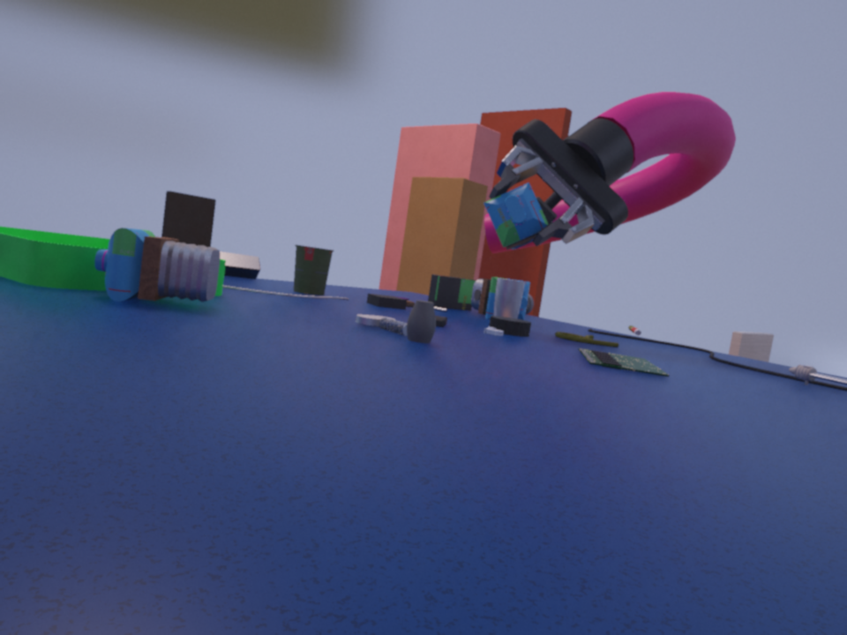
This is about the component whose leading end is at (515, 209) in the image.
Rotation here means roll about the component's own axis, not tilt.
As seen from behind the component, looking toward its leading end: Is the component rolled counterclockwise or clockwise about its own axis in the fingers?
counterclockwise
